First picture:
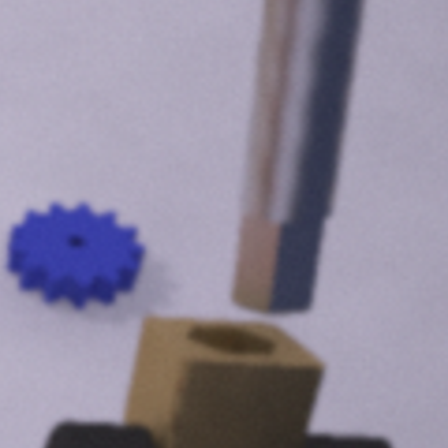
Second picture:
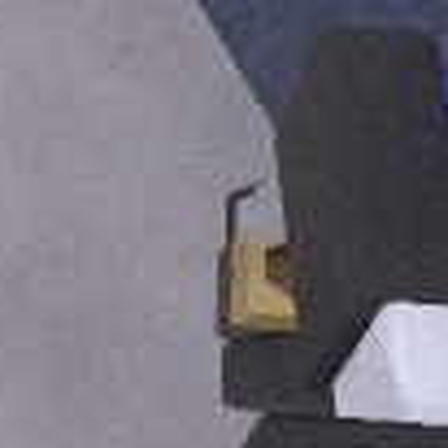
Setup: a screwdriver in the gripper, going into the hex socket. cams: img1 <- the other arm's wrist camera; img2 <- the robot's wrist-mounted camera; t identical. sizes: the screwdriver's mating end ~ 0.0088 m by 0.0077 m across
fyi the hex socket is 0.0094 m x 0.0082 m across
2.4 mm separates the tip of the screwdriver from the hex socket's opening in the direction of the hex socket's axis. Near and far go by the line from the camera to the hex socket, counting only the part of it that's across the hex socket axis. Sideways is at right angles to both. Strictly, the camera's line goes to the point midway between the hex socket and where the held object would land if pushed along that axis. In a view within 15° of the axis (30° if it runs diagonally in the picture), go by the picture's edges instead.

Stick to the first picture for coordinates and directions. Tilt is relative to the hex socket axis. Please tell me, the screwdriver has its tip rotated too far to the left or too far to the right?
Too far to the right.
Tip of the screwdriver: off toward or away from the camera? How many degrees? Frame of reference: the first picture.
Away, 4.6°
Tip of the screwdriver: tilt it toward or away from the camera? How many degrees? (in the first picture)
Toward, 4.6°
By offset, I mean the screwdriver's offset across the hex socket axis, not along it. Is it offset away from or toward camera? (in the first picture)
Away
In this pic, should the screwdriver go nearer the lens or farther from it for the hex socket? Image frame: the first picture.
Nearer
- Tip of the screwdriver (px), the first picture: (272, 303)
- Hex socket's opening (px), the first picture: (231, 340)
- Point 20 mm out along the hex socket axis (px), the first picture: (278, 140)
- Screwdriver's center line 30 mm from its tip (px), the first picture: (313, 1)
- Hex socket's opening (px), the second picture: (293, 267)
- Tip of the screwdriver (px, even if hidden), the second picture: (261, 220)
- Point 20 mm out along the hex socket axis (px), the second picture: (331, 235)
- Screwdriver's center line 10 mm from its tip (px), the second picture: (280, 211)
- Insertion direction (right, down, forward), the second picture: [-0.02, 0.38, 0.93]
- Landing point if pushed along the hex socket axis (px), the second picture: (257, 224)
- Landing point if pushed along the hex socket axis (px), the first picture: (266, 325)
